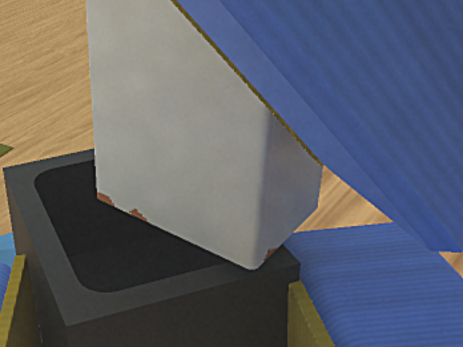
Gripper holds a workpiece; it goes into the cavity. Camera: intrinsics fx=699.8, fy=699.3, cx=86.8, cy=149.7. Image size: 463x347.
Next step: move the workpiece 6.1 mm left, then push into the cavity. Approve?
Not yet. Roll the workpiece 31 degrees clockwise, as seen from its top. Then make that move, and slide it straight in.
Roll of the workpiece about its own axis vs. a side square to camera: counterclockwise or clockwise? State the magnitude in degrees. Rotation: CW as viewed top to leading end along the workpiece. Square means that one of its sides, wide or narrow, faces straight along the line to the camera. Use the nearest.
Clockwise, 33 degrees
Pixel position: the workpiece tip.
(204, 201)
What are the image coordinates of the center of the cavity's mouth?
(132, 209)
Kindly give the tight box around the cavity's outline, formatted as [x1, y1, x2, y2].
[28, 143, 260, 299]
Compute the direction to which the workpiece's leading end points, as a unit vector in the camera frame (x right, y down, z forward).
[0.06, 0.86, 0.52]
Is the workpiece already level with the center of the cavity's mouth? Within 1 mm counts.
Yes
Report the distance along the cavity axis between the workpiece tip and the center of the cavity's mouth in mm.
0.9 mm
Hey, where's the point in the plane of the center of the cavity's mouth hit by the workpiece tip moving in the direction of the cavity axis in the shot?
(204, 210)
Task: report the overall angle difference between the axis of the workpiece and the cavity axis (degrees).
2 degrees
